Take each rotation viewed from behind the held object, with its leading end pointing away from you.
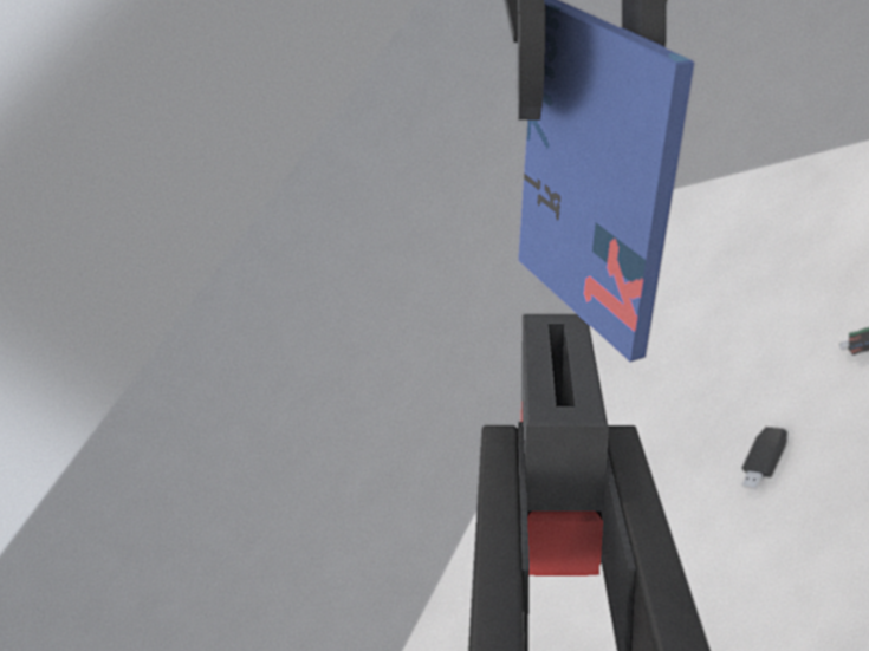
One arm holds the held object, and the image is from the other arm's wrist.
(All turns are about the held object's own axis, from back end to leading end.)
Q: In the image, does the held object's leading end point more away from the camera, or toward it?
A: Away
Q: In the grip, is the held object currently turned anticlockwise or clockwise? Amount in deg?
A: Anticlockwise, 29 deg
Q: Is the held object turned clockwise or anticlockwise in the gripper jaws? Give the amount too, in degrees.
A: Anticlockwise, 29 deg
